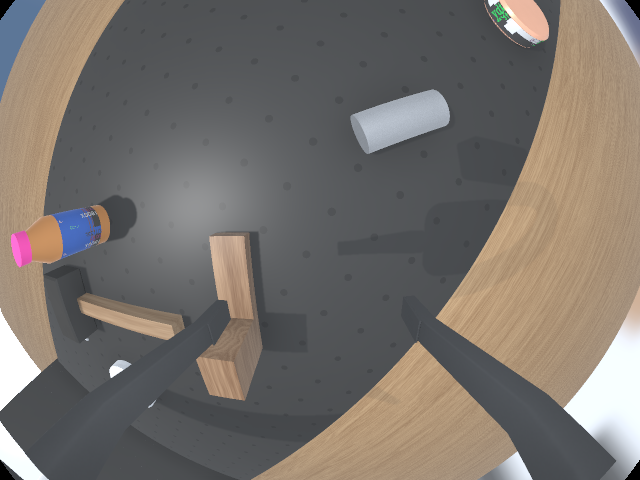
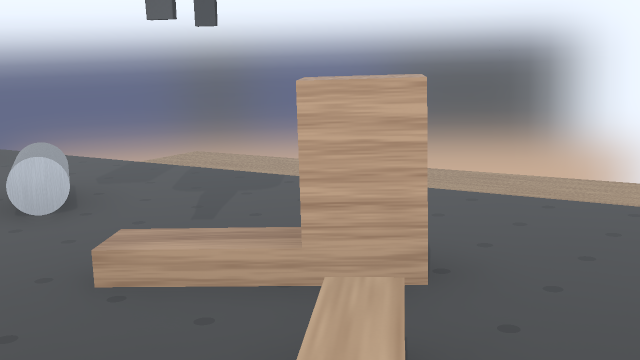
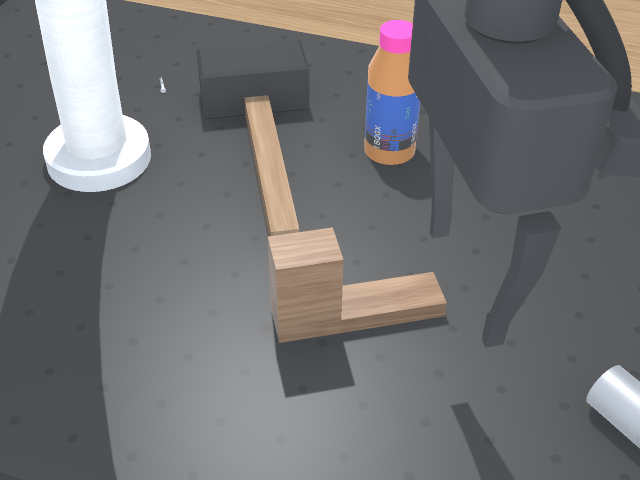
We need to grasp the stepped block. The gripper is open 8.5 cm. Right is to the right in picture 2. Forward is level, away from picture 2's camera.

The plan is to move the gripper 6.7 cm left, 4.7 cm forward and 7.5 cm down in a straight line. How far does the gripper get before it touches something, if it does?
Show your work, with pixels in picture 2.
Path of the gripper's tip: [187, 23] to [89, 169]
Height above the table: 9.8 cm to 2.3 cm
Nothing is in the way.
Answer: All the way
